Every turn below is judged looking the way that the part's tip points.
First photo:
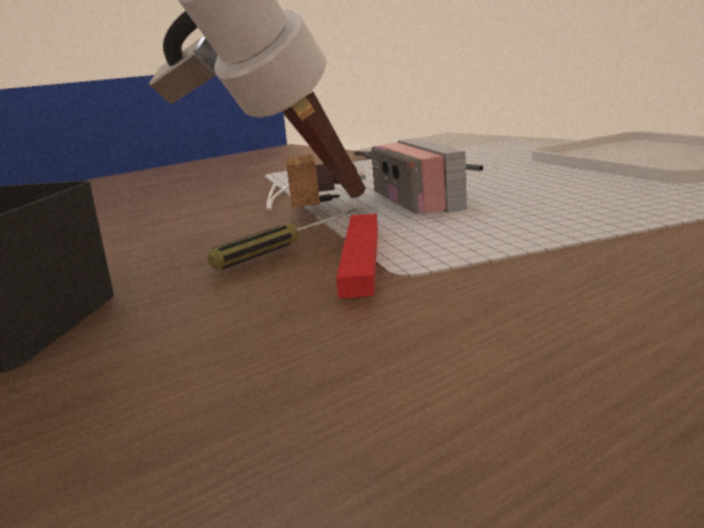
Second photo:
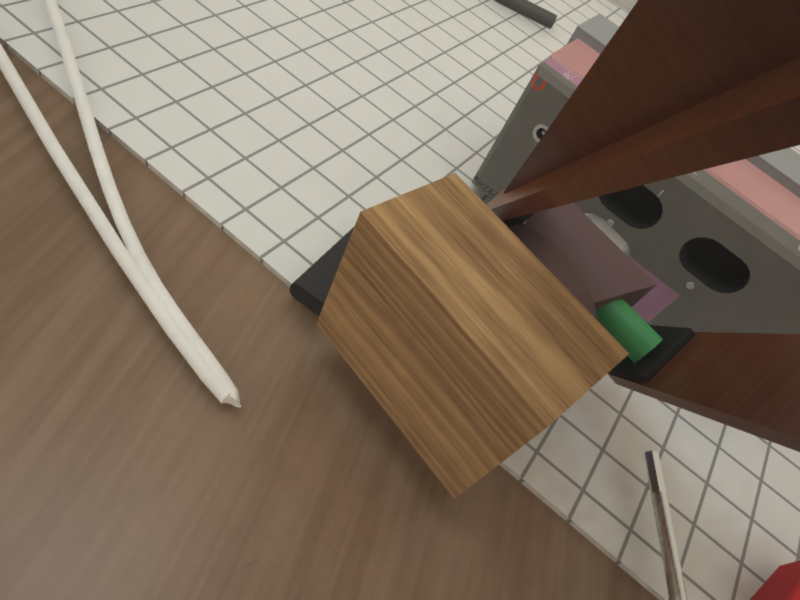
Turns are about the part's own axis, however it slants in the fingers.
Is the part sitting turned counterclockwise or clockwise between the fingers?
Counterclockwise

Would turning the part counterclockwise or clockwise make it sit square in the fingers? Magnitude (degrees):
20° clockwise
